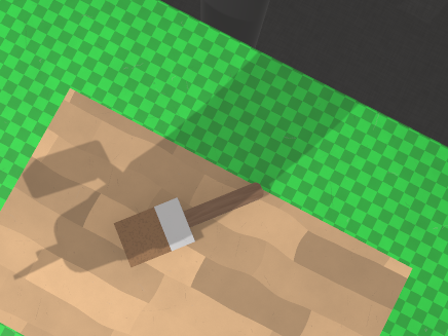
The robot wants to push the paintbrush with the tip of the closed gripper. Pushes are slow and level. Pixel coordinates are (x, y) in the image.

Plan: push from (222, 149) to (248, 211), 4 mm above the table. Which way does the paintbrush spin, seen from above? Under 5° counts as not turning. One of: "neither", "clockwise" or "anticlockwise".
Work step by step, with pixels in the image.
In the image, it goes mostly down.
The center of mass is at (179, 222).
The push's line passes right of the center of mass.
Pushing down, right of the center of mass, turns it clockwise.
Answer: clockwise
